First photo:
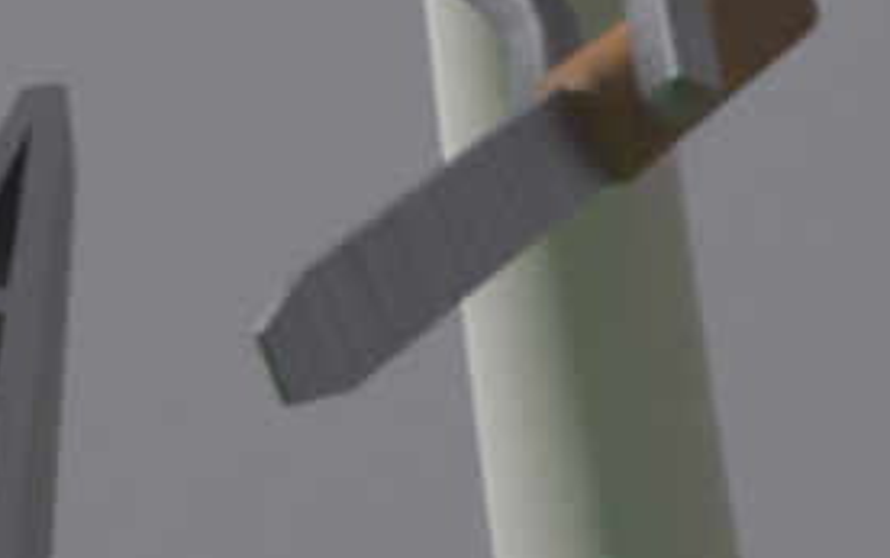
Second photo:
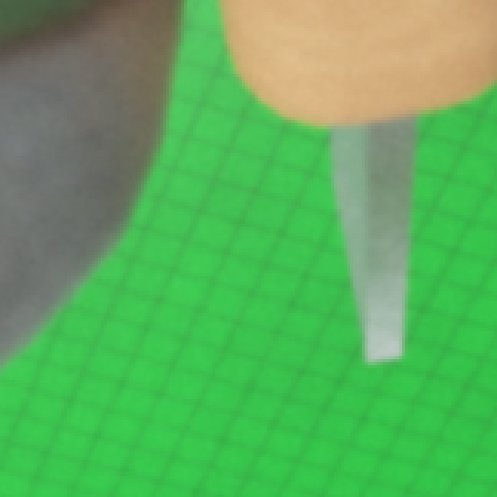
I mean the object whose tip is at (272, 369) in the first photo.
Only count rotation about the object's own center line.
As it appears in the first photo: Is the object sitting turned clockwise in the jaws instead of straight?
Yes
